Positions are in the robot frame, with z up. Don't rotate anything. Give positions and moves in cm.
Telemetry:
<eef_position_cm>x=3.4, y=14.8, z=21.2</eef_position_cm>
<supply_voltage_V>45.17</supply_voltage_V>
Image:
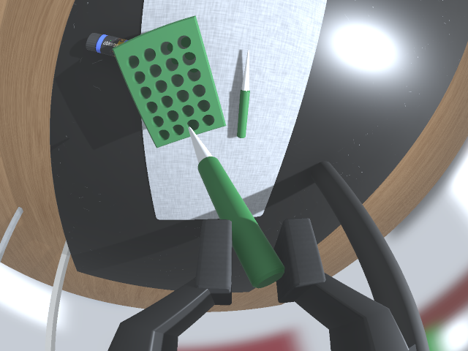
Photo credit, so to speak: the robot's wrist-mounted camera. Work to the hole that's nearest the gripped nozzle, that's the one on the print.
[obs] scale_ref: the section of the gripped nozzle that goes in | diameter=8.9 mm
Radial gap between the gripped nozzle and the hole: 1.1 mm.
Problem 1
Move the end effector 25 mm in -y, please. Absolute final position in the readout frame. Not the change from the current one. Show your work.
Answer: Now at x=3.4, y=14.8, z=21.2
Move by x=0.0, y=-2.5, z=0.0
x: 3.4 + 0.0 = 3.4
y: 14.8 - 2.5 = 12.3
z: 21.2 + 0.0 = 21.2
Final answer: x=3.4, y=12.3, z=21.2
